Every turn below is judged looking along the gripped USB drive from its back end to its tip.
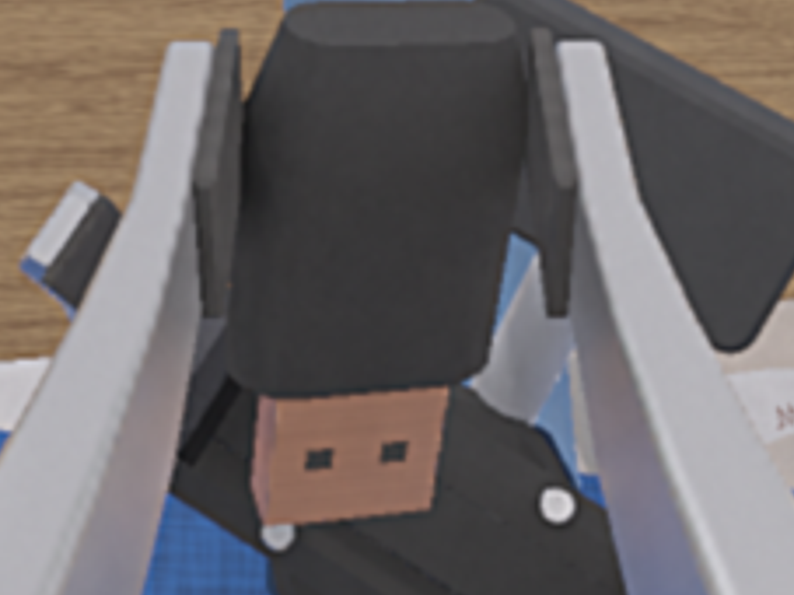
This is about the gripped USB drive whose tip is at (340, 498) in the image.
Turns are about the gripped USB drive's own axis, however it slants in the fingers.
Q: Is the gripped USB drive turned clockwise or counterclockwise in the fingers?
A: Counterclockwise
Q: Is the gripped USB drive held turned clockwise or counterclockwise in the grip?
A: Counterclockwise
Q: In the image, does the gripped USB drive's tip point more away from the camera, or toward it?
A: Away
